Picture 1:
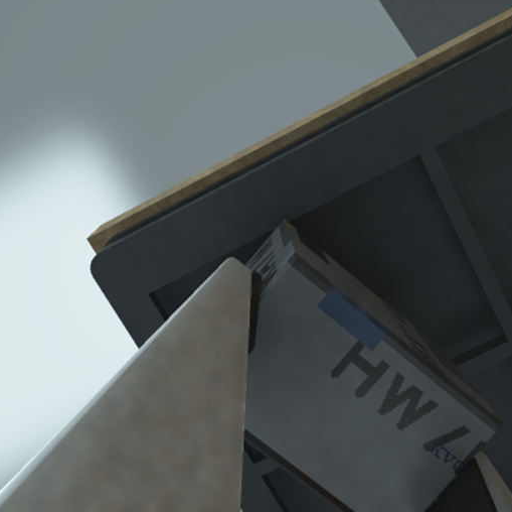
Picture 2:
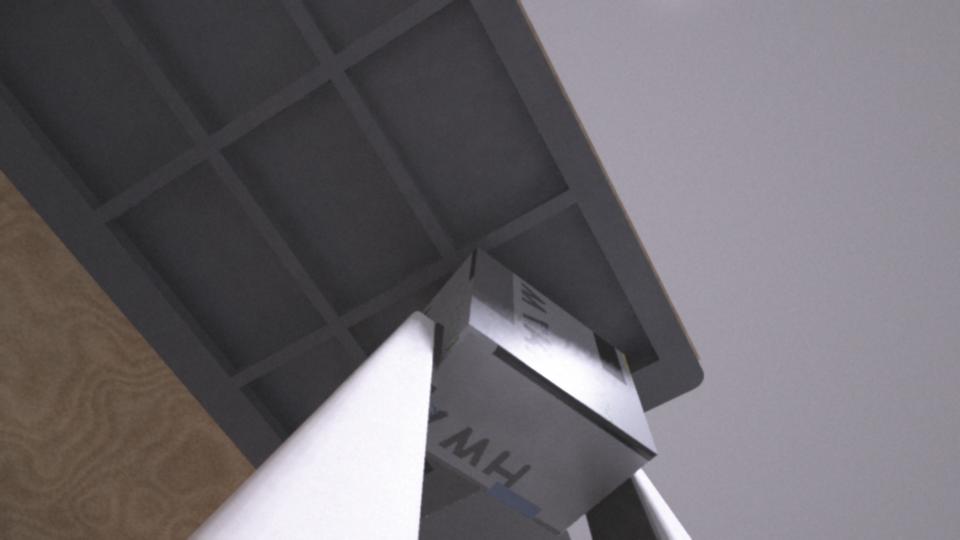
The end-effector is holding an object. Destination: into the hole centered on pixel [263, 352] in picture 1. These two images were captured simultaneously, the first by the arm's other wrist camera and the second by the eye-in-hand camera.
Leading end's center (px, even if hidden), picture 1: [322, 336]
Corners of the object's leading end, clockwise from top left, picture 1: [284, 223], [438, 351], [357, 443], [201, 321]
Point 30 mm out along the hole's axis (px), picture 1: [259, 423]
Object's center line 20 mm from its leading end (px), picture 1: [332, 370]
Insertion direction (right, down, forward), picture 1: [-0.04, -0.25, 0.97]
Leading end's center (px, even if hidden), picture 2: [514, 341]
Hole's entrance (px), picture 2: [564, 313]
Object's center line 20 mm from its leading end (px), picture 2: [516, 388]
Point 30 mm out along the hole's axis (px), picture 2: [584, 370]
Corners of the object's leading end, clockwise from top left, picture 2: [478, 249], [618, 353], [546, 420], [410, 329]
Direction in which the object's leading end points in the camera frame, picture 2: [0.03, -0.42, 0.90]
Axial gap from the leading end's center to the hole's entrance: 3.9 mm
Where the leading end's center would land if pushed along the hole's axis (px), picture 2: [514, 334]
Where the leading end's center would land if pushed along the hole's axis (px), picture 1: [321, 329]
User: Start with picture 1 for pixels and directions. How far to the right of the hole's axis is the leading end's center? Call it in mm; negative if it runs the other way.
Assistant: 13.5
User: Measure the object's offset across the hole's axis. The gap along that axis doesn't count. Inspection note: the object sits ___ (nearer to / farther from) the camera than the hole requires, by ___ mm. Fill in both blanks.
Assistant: Nearer to, 4.9 mm
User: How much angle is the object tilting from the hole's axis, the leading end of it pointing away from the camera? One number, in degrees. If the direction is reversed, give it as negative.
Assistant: 5.7
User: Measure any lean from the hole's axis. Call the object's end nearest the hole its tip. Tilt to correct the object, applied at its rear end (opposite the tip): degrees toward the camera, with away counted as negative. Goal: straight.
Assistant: -5.7°
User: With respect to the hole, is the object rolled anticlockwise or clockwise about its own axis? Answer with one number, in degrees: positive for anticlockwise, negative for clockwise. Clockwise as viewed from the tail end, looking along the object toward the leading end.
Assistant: 21.8
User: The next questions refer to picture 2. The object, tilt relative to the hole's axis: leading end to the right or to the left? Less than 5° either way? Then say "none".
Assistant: none
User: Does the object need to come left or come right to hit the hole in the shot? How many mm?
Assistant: Right, 14.1 mm
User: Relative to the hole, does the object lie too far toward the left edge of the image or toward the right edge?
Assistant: It lies too far toward the left edge.
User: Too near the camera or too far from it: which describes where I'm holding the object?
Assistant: Too far from it.
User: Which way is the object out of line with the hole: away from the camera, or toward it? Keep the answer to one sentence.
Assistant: It is out of line away from the camera.
